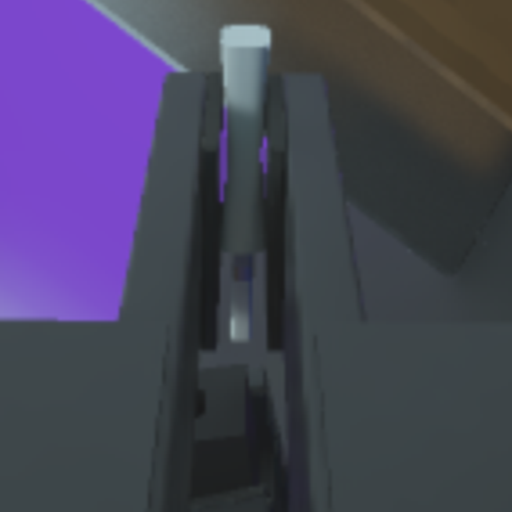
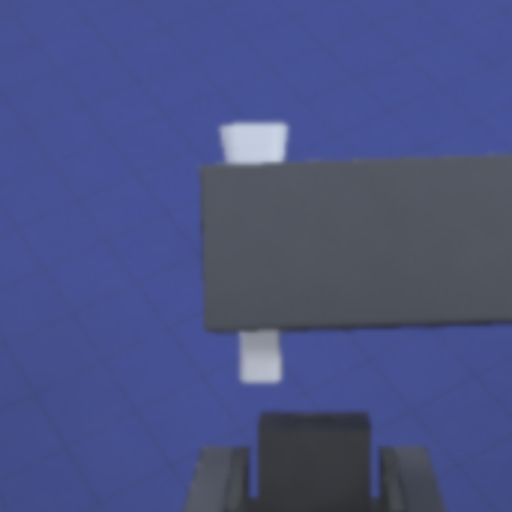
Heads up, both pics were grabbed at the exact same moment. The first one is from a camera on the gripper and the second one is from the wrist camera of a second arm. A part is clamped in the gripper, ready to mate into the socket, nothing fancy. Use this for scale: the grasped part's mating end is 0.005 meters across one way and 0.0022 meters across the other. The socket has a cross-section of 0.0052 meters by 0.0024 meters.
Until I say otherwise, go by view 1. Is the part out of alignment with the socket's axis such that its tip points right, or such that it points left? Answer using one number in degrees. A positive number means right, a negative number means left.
-8

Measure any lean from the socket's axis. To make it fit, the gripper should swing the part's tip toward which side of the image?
Right

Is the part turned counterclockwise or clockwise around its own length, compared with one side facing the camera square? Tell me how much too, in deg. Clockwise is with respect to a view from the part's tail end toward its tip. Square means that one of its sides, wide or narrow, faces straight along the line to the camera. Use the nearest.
Unclear from this view: probably between 16° clockwise and 17° counterclockwise. I'd look again from closer, or from another side.

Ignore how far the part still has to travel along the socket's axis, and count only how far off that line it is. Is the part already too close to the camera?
No

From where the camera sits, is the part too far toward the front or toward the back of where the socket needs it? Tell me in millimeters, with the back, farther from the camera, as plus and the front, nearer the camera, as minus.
+6.1 mm
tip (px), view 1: [242, 330]
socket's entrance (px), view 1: [193, 403]
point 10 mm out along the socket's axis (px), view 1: [179, 315]
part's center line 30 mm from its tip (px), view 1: [245, 58]
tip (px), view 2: [261, 381]
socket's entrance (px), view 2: [314, 420]
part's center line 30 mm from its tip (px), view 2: [254, 146]
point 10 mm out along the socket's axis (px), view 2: [314, 339]
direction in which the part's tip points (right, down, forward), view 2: [0.03, 1.00, -0.04]
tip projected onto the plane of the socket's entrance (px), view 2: [261, 411]
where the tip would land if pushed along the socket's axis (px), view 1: [246, 363]

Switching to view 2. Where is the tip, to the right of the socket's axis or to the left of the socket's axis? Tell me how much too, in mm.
left, 6.6 mm

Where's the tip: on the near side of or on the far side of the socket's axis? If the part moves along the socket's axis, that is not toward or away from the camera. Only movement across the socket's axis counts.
far side

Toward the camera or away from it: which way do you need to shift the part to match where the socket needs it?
Toward
